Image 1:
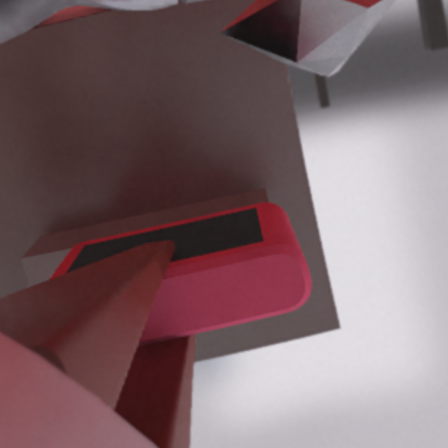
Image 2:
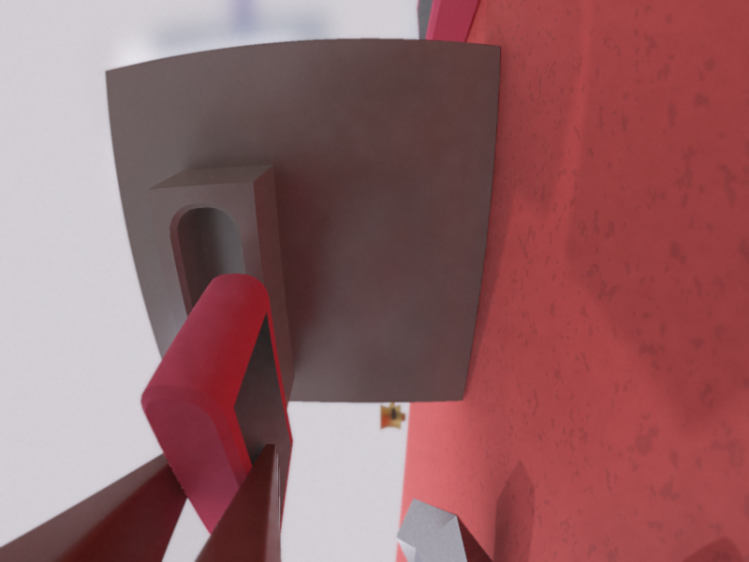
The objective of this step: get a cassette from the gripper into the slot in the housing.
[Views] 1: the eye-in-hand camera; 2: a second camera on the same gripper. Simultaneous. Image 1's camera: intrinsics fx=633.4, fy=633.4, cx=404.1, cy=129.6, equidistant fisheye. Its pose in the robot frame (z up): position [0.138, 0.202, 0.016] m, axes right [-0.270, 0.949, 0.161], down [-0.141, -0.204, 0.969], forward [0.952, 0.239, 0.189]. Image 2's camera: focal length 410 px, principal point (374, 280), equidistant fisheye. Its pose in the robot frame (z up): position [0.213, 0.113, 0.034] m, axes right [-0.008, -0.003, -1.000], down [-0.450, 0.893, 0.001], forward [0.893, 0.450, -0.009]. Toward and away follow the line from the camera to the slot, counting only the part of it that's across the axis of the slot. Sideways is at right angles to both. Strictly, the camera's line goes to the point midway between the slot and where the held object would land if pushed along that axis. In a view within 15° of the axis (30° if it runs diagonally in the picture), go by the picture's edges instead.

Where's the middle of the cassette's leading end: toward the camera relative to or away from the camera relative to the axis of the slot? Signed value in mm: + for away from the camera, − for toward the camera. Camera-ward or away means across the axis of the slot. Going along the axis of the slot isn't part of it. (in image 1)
-14.4
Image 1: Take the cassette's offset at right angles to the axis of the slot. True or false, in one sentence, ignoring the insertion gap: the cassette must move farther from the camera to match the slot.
True, it must move farther from the camera.
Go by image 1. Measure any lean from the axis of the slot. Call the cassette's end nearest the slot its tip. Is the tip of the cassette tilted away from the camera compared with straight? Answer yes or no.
yes
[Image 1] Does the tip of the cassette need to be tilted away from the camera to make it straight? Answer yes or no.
no
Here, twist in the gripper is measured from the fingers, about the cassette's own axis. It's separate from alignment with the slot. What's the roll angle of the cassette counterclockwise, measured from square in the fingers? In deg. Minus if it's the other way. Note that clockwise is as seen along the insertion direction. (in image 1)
0
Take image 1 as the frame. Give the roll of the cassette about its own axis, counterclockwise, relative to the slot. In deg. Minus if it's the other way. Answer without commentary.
0
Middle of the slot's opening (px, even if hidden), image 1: (154, 281)
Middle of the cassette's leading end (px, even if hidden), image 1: (177, 248)
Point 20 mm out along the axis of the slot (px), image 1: (146, 312)
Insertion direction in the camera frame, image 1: [-0.27, -0.14, 0.95]
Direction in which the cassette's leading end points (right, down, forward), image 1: [-0.28, -0.11, 0.95]
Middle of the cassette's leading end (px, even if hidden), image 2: (254, 374)
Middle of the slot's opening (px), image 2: (219, 318)
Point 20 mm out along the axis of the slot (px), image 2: (193, 365)
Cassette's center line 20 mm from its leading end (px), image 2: (237, 433)
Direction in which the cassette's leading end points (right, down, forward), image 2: [-0.03, -0.46, 0.89]
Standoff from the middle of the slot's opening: 9.8 mm
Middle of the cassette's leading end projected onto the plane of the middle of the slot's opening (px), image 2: (263, 351)
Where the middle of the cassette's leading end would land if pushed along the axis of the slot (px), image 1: (180, 237)
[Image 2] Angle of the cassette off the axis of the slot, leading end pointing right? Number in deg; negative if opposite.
-2
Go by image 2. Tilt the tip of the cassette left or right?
Right
